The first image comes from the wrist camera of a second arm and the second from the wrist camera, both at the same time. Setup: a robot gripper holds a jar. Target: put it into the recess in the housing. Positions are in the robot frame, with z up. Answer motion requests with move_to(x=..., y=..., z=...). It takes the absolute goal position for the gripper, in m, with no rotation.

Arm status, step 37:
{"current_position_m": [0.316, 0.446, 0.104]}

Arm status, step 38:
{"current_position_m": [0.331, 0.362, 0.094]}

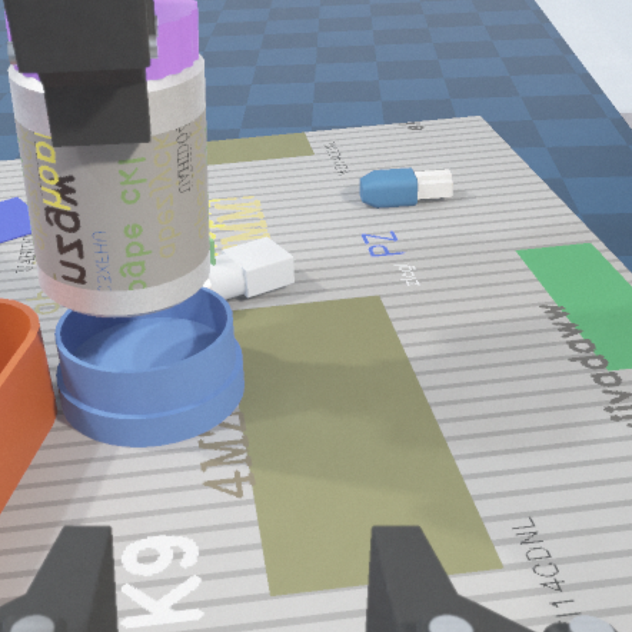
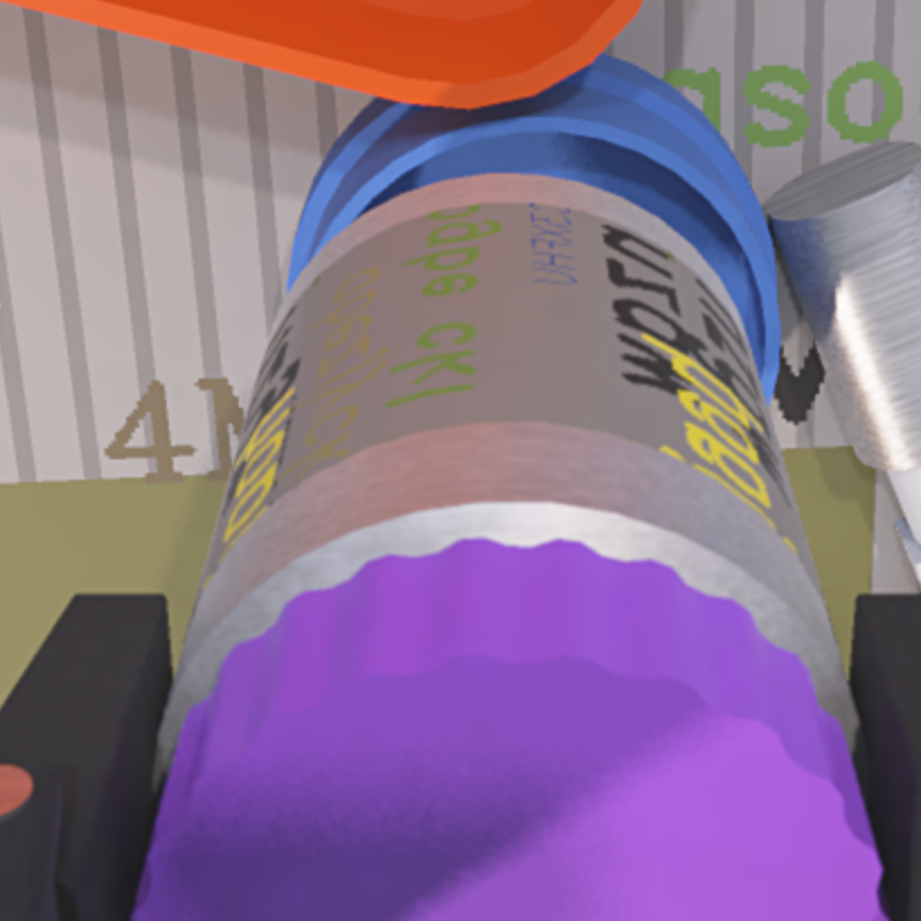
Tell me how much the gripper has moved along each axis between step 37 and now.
[0.015, -0.084, -0.010]

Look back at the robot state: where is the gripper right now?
[0.331, 0.362, 0.094]
